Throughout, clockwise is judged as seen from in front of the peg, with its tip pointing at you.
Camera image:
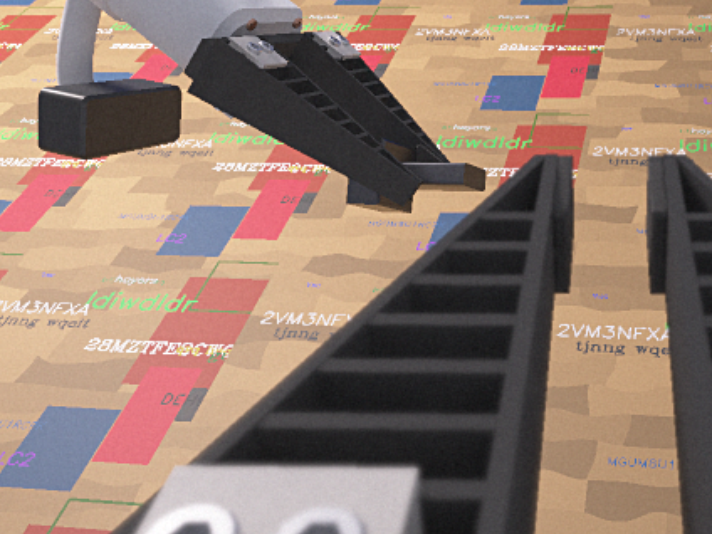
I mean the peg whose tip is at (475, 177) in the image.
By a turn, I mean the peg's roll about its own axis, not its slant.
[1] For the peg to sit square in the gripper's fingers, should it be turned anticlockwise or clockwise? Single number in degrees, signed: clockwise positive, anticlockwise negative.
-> -19
